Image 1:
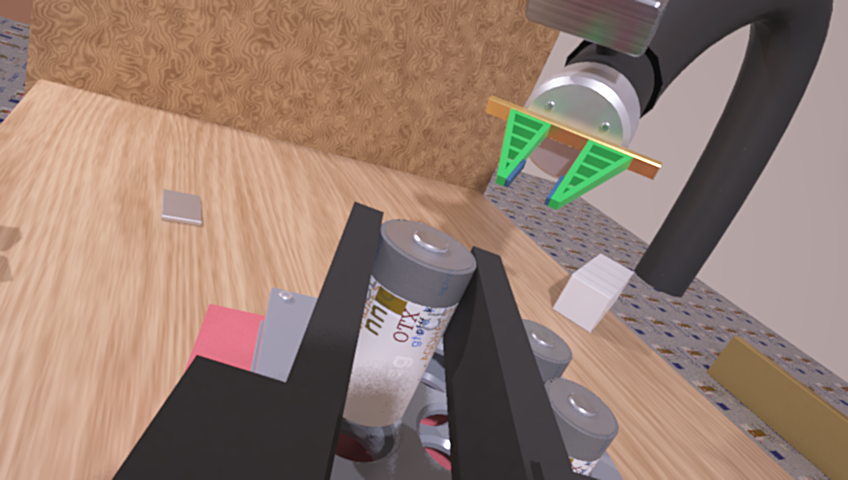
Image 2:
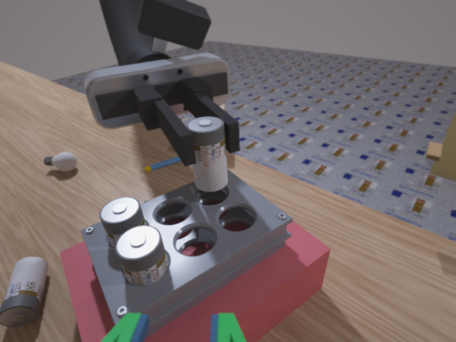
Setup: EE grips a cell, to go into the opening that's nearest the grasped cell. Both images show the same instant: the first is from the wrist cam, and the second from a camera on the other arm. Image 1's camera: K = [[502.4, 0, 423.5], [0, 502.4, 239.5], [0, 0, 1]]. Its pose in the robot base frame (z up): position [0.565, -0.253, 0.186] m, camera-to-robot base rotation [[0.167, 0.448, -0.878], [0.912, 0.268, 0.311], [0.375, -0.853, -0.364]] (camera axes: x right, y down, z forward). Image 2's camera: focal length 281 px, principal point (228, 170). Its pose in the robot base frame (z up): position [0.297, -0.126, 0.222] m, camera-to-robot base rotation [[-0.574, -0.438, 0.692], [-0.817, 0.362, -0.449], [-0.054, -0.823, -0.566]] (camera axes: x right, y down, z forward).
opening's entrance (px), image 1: (356, 420)
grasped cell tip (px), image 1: (363, 392)
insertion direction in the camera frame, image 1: [-0.37, 0.85, 0.36]
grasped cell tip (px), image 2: (211, 181)
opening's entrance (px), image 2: (211, 193)
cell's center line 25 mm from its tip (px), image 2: (208, 154)
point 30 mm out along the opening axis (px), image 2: (207, 161)
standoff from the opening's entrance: 10.7 mm
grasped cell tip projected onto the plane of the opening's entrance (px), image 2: (212, 192)
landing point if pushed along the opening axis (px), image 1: (351, 419)
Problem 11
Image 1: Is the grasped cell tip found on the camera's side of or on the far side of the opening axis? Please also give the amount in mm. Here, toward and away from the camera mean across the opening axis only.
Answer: 0.3 mm to the camera's side
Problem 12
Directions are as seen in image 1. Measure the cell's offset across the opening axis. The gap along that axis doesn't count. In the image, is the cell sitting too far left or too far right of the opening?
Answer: Left
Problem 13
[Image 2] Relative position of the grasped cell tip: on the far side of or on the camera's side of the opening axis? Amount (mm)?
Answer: 0.5 mm to the far side
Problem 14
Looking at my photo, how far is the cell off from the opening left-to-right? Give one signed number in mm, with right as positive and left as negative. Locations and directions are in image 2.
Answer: +1.4 mm
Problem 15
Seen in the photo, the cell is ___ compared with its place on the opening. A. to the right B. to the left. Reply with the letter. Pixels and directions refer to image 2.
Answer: A
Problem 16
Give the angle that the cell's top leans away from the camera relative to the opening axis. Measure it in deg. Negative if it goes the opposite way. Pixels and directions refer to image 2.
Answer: 0
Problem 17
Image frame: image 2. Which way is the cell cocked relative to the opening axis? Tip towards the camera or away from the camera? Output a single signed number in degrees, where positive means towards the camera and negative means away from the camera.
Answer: 0
